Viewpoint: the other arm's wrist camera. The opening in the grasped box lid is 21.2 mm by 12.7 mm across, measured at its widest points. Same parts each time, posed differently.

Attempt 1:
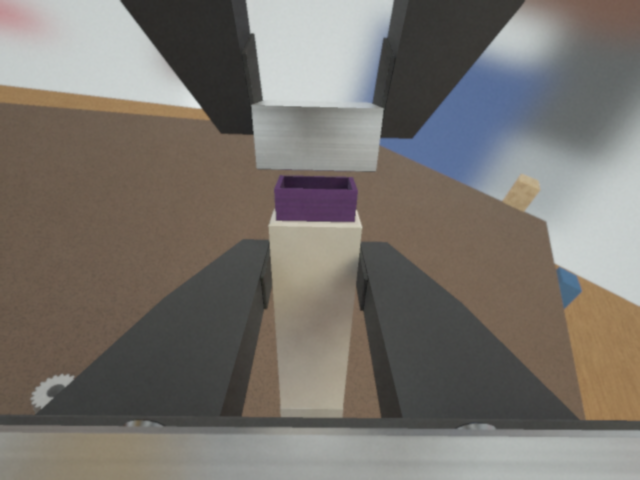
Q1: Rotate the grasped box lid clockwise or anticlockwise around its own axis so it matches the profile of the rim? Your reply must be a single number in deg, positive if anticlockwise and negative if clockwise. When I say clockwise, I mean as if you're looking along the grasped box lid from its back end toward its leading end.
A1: 0.0
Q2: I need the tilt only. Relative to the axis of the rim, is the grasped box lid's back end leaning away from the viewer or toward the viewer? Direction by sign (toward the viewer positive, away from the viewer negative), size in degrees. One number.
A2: 0.0
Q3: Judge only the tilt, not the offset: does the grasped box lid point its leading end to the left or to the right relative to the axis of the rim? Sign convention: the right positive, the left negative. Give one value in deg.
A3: 0.0
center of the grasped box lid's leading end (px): (316, 161)
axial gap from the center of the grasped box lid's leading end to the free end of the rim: 5.4 mm

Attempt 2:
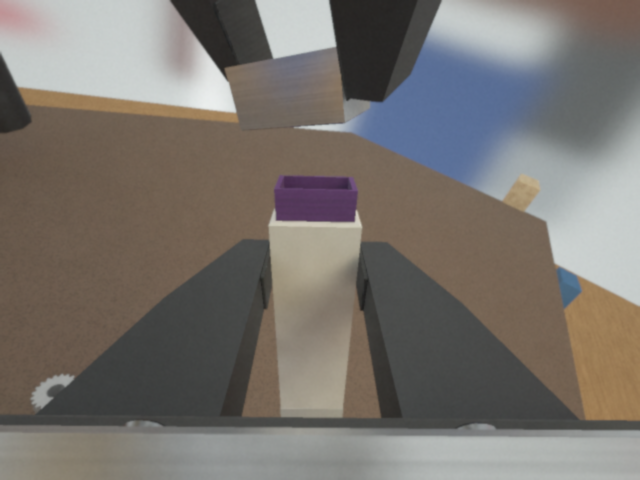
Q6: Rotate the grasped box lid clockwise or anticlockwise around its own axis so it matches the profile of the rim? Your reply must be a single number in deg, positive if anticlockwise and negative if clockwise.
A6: 25.0
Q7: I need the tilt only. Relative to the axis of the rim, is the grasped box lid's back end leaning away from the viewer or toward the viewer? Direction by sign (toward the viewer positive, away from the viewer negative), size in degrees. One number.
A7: 1.4
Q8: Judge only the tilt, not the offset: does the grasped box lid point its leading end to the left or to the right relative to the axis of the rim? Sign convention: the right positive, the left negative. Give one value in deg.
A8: 9.3
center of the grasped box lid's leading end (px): (306, 119)
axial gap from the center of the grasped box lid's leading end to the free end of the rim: 14.5 mm

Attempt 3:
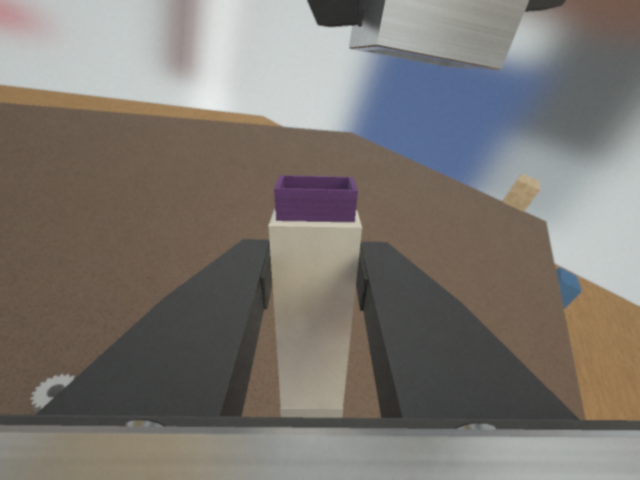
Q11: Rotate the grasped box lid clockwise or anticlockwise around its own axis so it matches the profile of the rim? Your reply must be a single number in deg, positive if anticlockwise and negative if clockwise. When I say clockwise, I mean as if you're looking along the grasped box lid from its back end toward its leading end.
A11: -11.0
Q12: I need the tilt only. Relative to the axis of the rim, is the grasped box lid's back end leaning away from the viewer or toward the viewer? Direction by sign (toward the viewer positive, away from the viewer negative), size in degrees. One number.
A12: 0.9
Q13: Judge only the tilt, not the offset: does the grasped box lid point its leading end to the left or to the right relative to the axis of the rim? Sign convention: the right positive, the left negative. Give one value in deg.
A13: -6.9
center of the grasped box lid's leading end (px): (419, 59)
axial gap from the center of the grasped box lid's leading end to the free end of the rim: 27.4 mm

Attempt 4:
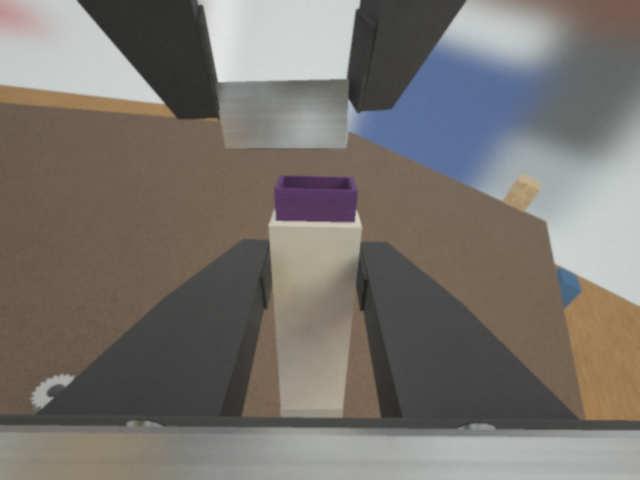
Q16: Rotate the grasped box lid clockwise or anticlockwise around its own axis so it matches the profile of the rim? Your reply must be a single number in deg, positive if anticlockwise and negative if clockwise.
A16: 6.0
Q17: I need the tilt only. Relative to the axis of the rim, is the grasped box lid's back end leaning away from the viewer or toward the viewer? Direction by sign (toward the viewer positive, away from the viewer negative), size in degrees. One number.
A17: 0.2
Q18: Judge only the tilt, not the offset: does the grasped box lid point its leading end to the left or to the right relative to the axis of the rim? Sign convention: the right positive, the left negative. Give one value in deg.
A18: 2.6
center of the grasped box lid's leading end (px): (292, 141)
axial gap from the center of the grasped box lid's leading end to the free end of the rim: 9.8 mm

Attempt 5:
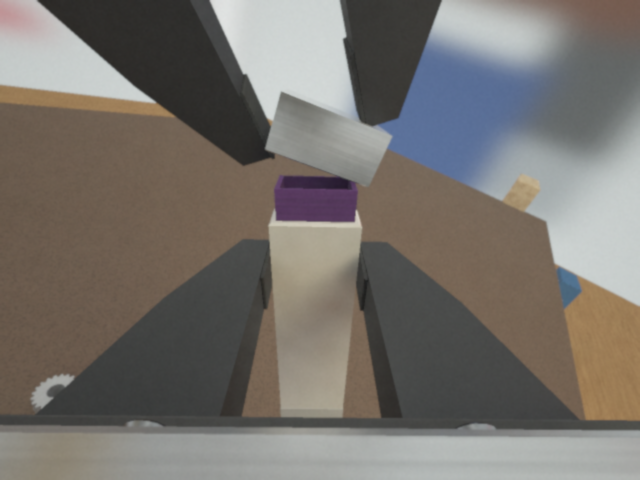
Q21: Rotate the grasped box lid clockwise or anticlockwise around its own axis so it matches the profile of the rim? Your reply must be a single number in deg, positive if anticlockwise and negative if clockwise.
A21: -0.5
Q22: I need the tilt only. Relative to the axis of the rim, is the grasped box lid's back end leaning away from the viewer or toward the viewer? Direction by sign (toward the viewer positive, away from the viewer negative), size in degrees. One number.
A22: 0.0
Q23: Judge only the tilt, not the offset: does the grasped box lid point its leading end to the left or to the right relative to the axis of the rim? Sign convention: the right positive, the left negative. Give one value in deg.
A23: -18.8
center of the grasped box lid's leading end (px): (318, 160)
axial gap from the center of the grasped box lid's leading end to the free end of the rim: 4.3 mm

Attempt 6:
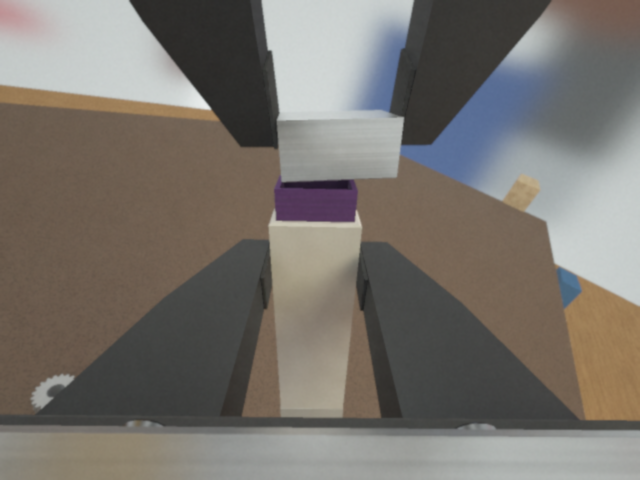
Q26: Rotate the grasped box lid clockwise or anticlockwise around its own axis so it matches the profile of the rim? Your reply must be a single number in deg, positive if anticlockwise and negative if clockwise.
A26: -4.4
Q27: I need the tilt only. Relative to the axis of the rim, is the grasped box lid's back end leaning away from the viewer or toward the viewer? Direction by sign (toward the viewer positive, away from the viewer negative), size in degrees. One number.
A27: 0.2
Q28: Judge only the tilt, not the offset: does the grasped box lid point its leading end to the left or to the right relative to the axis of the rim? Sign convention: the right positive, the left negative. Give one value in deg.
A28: 2.1
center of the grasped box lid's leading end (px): (334, 170)
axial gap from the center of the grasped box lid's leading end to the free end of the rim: 3.2 mm

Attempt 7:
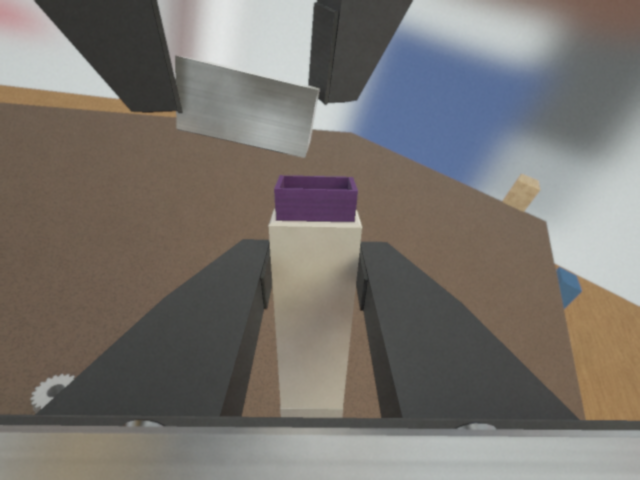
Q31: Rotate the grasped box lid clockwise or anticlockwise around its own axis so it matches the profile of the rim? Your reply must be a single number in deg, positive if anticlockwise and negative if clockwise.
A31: 1.7
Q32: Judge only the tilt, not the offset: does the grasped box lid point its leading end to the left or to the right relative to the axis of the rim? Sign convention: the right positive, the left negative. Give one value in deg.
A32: -10.6
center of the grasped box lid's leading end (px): (252, 137)
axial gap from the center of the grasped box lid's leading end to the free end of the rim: 11.0 mm

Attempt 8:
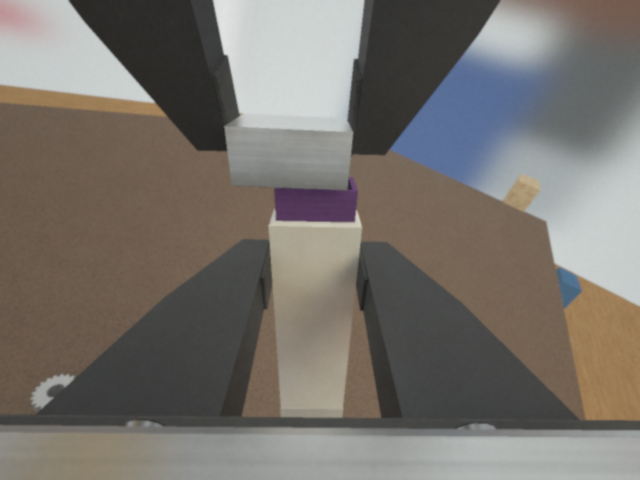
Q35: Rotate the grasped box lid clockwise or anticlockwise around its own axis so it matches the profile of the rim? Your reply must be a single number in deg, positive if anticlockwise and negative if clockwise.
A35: 0.0
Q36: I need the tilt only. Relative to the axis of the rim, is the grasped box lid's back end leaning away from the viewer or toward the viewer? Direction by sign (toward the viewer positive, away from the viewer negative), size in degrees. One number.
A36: 2.6
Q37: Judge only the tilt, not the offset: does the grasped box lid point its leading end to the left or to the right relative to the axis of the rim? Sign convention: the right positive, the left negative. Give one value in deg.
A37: -0.9
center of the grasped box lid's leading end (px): (292, 176)
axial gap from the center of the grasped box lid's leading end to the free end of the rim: 1.5 mm
